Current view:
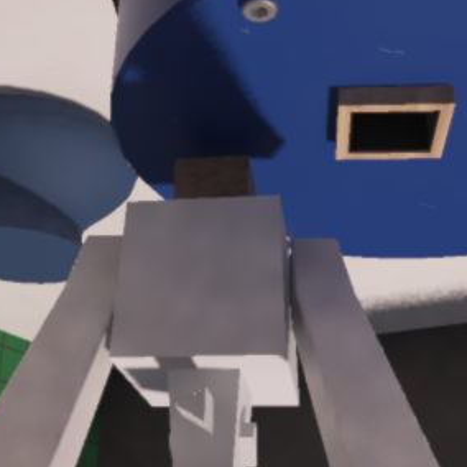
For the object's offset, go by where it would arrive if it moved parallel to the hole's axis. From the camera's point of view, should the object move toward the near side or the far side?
Toward the near side.
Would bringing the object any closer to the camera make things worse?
No
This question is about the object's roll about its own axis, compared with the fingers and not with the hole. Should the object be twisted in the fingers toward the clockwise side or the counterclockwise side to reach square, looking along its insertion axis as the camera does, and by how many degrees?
the clockwise side, 7 degrees
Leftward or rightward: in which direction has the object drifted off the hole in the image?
Leftward
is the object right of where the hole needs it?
no
